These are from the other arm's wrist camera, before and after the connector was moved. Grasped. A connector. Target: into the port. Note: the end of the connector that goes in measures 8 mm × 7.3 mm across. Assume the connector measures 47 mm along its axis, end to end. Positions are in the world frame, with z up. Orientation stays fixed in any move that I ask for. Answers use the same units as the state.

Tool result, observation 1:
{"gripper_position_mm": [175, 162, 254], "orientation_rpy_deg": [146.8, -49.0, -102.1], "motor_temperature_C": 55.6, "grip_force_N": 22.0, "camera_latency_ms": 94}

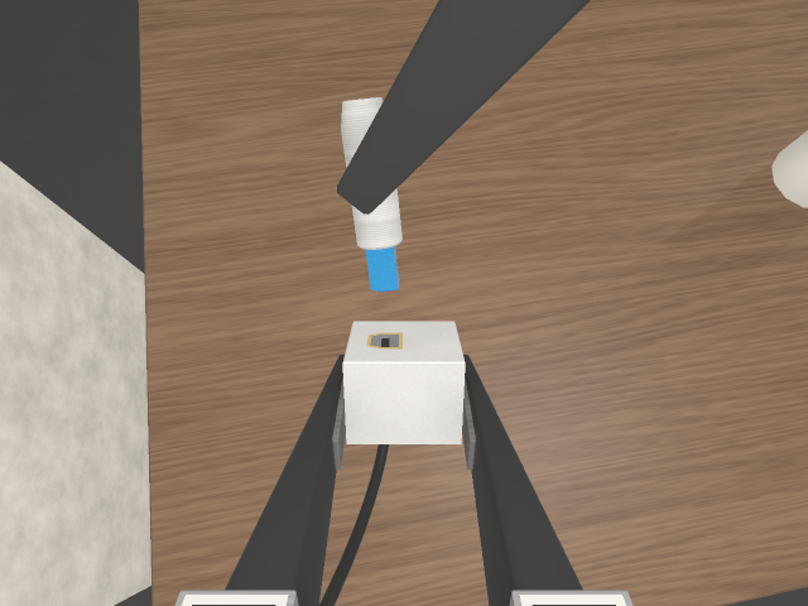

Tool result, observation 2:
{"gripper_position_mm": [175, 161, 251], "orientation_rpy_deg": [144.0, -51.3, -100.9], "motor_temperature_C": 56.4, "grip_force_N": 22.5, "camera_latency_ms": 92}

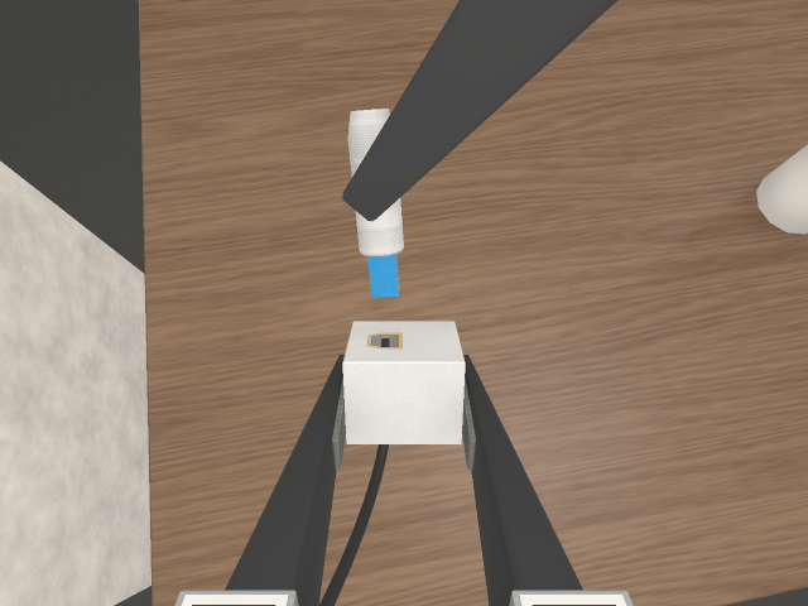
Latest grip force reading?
22.5 N
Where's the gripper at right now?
[175, 161, 251]
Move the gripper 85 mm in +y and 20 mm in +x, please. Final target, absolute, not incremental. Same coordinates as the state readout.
[195, 246, 251]
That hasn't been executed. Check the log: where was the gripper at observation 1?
[175, 162, 254]
